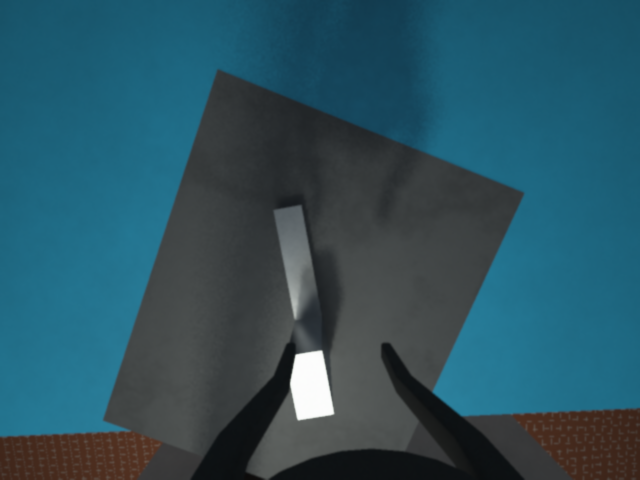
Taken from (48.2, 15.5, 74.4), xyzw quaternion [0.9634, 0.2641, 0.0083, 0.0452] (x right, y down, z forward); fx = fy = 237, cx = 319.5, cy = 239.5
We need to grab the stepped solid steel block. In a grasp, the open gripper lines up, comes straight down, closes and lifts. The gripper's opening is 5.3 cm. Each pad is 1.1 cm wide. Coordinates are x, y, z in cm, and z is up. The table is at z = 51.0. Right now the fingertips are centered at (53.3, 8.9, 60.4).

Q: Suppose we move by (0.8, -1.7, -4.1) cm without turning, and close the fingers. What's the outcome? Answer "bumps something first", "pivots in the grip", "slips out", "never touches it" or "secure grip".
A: bumps something first

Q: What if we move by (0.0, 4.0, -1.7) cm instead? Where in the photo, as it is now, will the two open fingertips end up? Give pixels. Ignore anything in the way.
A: (327, 289) and (406, 289)

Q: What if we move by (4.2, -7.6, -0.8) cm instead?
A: (294, 464) and (371, 465)

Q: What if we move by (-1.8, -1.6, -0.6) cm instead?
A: (260, 352) and (342, 352)

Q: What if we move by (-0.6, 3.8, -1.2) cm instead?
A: (318, 288) and (398, 288)

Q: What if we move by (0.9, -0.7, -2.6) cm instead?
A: (305, 345) and (377, 345)

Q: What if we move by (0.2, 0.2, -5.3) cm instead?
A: (306, 315) and (368, 315)

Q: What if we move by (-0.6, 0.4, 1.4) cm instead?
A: (288, 353) and (382, 353)

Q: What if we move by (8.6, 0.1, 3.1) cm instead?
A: (436, 466) and (542, 467)
